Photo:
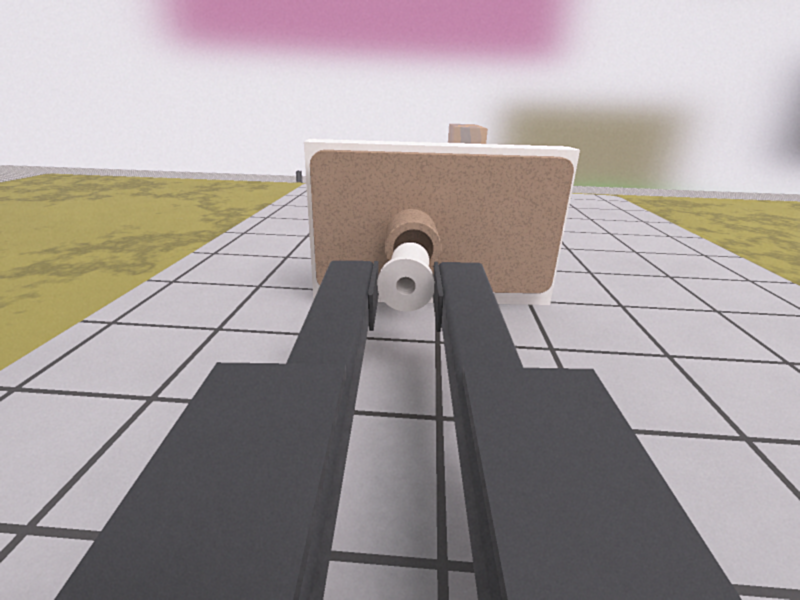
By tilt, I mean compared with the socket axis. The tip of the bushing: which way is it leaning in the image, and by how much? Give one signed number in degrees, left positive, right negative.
-6°
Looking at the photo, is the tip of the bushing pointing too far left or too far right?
It's pointing too far right.
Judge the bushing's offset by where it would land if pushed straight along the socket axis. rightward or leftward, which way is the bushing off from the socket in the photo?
leftward
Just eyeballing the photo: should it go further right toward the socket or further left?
It should go further right.
